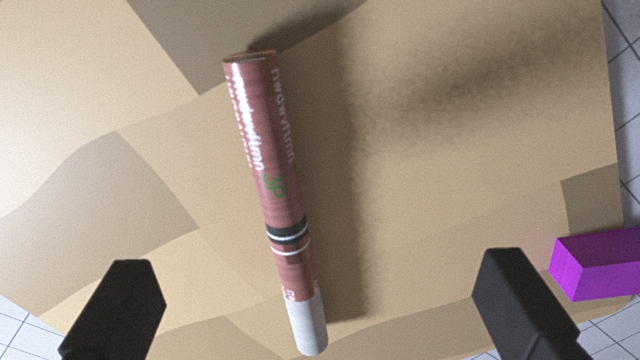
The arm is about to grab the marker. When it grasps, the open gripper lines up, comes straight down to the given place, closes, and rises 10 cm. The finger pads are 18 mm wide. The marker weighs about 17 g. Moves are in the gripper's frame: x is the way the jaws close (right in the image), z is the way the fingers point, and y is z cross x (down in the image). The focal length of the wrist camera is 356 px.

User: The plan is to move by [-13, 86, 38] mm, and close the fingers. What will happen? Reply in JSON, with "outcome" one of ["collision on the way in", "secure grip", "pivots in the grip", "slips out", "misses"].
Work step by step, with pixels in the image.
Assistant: Open fingertips: [204, 341] and [385, 335]
Their height above the table: 6 mm
Way in: clear.
The fingers overlap it by 10 mm from their tips.
Width at the pads: 15 mm
Once gripped, the pads press on it head-on.
Weight: about 17 g
Center of mass: [289, 236], 67 mm horizontally from the middle of where it's gripped
The pads can hold that.
Answer: {"outcome": "secure grip"}

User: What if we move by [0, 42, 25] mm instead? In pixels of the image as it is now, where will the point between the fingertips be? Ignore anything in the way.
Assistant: [319, 302]

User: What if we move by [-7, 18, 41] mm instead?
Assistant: [301, 233]

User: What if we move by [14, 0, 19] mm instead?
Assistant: [359, 234]
